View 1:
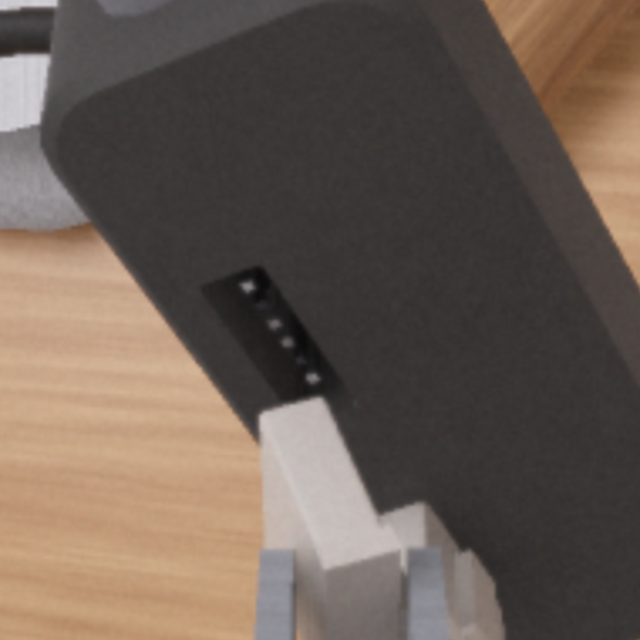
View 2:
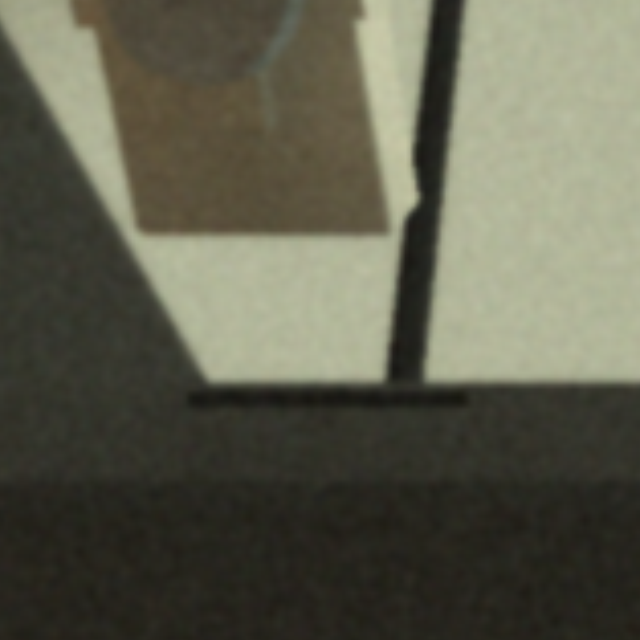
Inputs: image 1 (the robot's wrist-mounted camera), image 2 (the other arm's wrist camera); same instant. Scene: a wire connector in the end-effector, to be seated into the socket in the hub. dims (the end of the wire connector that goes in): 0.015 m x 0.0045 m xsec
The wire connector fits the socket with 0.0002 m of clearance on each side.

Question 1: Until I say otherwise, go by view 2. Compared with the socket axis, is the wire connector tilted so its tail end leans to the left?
yes

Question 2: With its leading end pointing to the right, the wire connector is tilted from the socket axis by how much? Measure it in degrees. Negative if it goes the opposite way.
10

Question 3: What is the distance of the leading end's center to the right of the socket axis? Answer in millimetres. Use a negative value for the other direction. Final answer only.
-2.7

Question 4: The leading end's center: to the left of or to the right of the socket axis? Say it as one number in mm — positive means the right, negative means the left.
-2.7

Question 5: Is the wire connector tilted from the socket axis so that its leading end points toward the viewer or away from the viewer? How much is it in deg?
away, 16°

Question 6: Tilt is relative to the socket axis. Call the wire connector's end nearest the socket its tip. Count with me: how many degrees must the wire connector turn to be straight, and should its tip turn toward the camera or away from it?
16 degrees, toward the camera.

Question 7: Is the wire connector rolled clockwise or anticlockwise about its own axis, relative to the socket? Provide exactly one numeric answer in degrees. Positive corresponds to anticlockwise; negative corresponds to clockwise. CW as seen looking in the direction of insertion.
-26

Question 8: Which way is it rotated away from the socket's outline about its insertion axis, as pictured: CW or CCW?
CW
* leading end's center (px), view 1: [292, 474]
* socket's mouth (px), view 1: [280, 348]
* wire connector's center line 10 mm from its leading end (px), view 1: [340, 587]
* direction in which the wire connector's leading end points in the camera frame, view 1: [-0.32, -0.69, 0.65]
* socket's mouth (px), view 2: [326, 399]
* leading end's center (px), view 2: [276, 220]
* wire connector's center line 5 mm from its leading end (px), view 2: [260, 135]
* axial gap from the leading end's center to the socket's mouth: 9.7 mm
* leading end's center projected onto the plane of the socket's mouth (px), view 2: [275, 398]
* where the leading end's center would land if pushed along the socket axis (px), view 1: [294, 374]

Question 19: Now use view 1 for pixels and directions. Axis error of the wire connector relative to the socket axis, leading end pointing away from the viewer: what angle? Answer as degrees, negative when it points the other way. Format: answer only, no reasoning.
-3

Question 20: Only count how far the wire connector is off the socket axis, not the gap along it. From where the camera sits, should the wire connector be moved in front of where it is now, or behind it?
in front
